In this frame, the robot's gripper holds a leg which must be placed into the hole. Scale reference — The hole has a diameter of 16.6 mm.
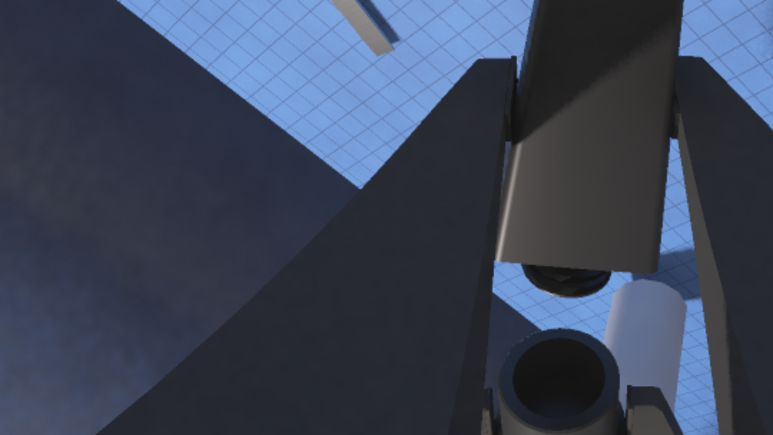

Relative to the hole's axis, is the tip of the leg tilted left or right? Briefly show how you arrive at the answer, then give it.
Tip at (566, 267)
30 mm back along its center line: (588, 118)
If it were straight, that would be at (564, 128)
The difference has a component of 24.7 px right
At about 6.55 px/mm, that's 24.7 / 6.55 = 3.8 mm
Its tail end leans asin(3.8 / 30) = 7° that way, so its tip points left
Final answer: left

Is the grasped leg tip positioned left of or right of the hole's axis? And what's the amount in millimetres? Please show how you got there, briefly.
Tip at (566, 267), hole at (559, 376)
Gap along the axis ≈ 21.8 mm
Pushed straight in, it lands at (568, 350)
Its miss has a component of 9.5 px right
Scale that way ≈ 5.51 px/mm
Offset = 9.5 / 5.51 = 1.7 mm
Final answer: right, 1.7 mm

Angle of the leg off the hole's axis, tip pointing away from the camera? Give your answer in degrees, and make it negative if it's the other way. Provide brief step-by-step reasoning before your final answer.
Tip at (566, 267)
30 mm back along its center line: (588, 118)
If it were straight, that would be at (564, 128)
The difference has a component of 11.3 px away from the camera
At about 4.03 px/mm, that's 11.3 / 4.03 = 2.8 mm
Its tail end leans asin(2.8 / 30) = 5° that way, so its tip points toward the camera
Final answer: -5

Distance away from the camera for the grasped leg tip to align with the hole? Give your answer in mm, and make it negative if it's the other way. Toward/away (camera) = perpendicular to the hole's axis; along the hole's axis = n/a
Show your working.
Tip at (566, 267), hole at (559, 376)
Gap along the axis ≈ 21.8 mm
Pushed straight in, it lands at (568, 350)
Its miss has a component of 26.0 px away from the camera
Scale that way ≈ 4.71 px/mm
Offset = 26.0 / 4.71 = 5.5 mm
Final answer: -5.5

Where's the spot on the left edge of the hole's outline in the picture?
(512, 378)

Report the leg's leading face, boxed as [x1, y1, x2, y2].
[524, 239, 608, 298]

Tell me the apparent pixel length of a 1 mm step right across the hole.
5.6

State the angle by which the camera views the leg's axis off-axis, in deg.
48°

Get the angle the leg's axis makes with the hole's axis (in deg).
9°
